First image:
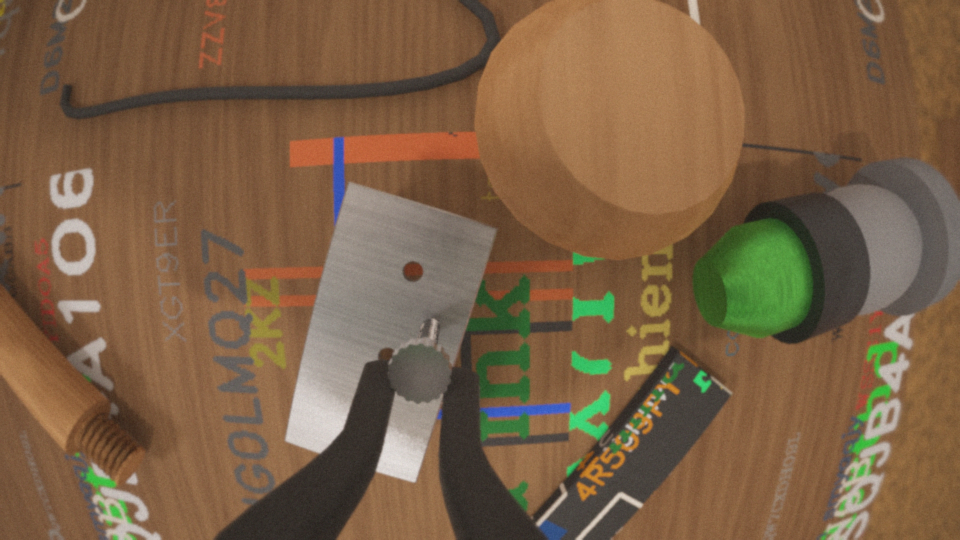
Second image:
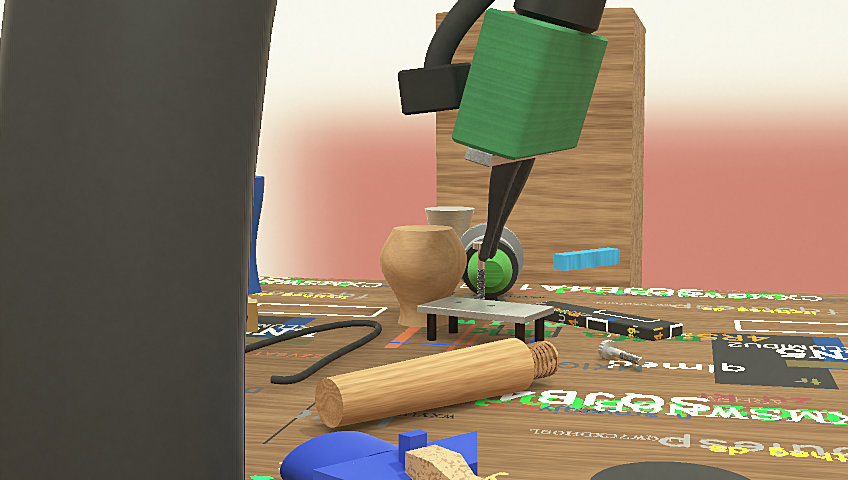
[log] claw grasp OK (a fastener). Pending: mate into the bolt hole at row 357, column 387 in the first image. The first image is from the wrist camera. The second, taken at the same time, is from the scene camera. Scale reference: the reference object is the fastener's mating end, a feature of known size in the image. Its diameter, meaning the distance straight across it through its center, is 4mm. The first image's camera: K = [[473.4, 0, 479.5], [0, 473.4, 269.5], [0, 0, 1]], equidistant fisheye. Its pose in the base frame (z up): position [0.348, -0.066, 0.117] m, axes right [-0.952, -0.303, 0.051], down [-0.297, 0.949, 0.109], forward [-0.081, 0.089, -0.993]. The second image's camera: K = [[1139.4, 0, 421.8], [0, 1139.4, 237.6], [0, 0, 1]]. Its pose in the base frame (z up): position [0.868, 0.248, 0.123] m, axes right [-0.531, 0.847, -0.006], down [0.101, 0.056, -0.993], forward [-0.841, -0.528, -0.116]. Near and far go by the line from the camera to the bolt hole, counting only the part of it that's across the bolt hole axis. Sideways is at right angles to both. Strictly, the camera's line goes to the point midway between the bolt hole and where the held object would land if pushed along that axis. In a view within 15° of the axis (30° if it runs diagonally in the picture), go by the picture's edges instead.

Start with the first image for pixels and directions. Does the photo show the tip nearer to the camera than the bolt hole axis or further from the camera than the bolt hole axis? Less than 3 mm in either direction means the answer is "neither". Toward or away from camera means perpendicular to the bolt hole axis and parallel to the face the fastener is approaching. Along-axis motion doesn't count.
nearer
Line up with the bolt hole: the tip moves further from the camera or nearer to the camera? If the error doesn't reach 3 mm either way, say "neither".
further
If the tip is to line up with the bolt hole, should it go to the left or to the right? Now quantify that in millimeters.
6 mm left
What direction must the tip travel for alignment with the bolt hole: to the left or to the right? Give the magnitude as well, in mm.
6 mm left
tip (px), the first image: (430, 327)
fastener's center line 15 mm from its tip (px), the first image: (425, 346)
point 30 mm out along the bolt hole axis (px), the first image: (362, 411)
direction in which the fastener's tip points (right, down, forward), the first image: [-0.04, -0.12, 0.99]
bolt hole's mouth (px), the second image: (491, 305)
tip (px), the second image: (481, 298)
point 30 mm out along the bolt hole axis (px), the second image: (491, 248)
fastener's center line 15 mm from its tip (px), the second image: (481, 270)
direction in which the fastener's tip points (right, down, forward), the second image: [0.00, 0.99, 0.12]
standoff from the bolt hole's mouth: 2 mm
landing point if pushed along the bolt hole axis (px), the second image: (481, 301)
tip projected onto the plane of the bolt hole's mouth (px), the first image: (431, 325)
